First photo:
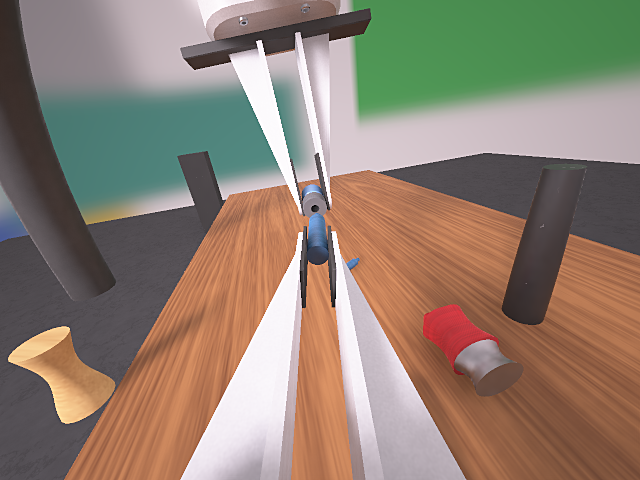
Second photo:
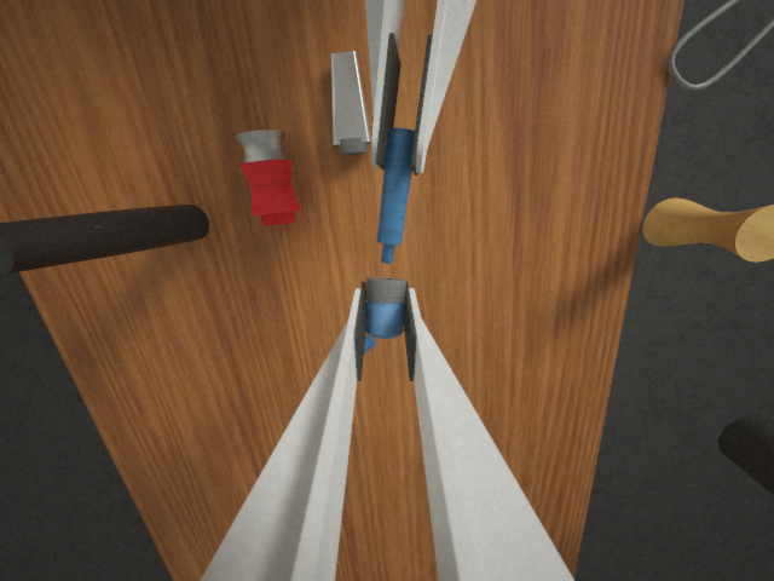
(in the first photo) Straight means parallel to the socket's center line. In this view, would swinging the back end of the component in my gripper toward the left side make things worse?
Yes
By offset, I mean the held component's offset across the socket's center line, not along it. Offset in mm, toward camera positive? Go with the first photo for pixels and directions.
-2 mm
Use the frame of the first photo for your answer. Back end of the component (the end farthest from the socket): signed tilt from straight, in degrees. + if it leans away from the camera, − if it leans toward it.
-9°
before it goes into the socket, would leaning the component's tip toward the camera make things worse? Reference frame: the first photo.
no
